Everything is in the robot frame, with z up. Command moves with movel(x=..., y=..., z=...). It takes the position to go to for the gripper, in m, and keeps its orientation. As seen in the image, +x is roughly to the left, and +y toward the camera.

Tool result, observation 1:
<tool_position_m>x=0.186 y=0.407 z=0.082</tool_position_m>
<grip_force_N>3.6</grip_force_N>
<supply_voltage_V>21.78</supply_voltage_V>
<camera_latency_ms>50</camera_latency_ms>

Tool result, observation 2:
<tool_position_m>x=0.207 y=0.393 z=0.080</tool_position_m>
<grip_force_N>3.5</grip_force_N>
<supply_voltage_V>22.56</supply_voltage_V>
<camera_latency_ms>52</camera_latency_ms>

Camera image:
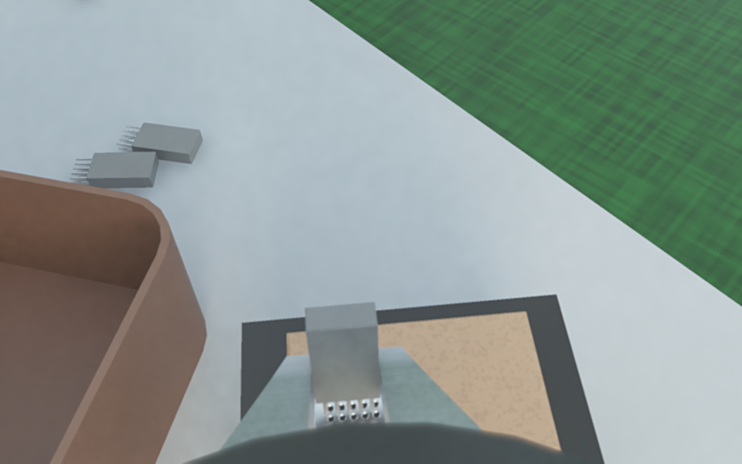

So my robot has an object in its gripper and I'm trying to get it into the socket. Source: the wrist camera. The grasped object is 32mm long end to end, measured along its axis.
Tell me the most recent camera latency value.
52 ms

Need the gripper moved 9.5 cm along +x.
movel(x=0.302, y=0.393, z=0.080)

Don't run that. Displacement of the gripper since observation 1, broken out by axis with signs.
x=0.021 y=-0.014 z=-0.002

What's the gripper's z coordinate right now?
0.080 m
